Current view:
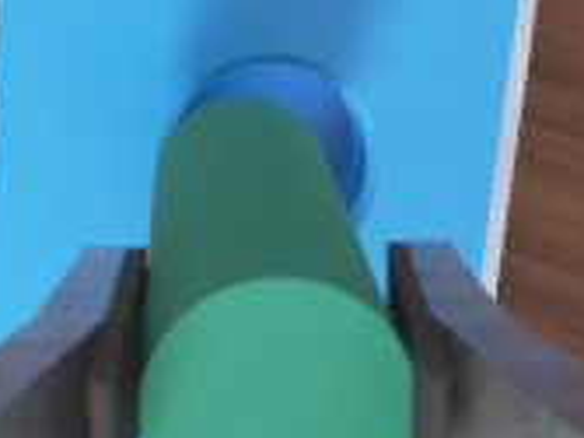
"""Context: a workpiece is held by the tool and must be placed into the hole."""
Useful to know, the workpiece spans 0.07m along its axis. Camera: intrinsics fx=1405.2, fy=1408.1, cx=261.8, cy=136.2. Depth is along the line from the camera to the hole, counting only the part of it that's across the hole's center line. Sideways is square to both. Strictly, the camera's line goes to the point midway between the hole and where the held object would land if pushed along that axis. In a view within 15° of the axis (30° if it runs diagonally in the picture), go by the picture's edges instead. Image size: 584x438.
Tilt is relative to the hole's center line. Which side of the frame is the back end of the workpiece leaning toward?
Left

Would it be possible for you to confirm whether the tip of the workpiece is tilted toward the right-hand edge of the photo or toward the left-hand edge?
It is tilted toward the right-hand edge.

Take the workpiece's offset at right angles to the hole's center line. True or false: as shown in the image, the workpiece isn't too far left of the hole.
False

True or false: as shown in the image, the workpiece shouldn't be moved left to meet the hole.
True

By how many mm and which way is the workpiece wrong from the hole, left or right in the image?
4.4 mm left
